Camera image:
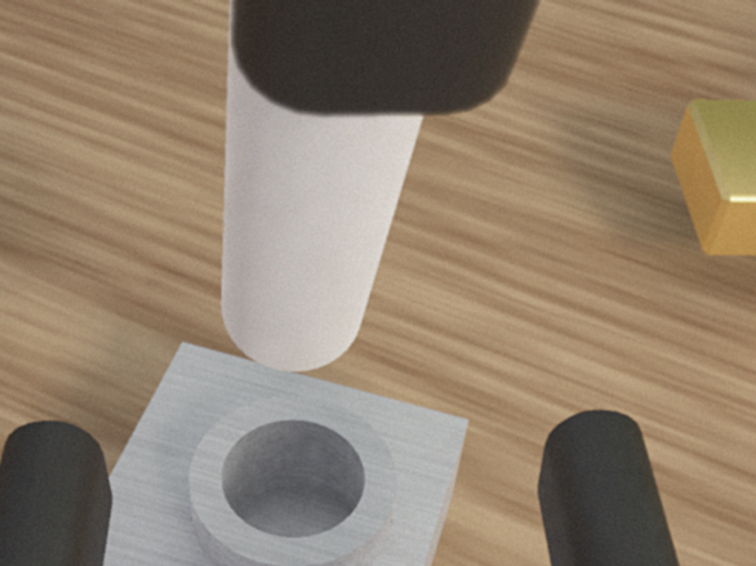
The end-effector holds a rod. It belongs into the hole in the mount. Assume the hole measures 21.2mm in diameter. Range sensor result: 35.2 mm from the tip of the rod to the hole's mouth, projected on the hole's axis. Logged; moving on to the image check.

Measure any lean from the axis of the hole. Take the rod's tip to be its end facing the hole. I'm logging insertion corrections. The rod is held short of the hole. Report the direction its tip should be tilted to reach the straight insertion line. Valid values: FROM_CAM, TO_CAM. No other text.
TO_CAM
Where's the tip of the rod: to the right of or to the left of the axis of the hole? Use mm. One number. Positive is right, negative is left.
-0.9
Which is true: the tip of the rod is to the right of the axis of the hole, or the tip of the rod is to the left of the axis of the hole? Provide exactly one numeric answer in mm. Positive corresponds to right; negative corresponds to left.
-0.9
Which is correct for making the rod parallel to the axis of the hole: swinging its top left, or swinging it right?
left
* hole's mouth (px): (293, 476)
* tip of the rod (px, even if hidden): (291, 311)
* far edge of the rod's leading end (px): (294, 261)
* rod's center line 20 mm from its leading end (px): (303, 234)
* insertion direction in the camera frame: [-0.05, 0.63, 0.77]
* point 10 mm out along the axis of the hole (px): (294, 435)
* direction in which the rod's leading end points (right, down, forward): [-0.11, 0.35, 0.93]
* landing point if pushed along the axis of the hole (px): (287, 475)
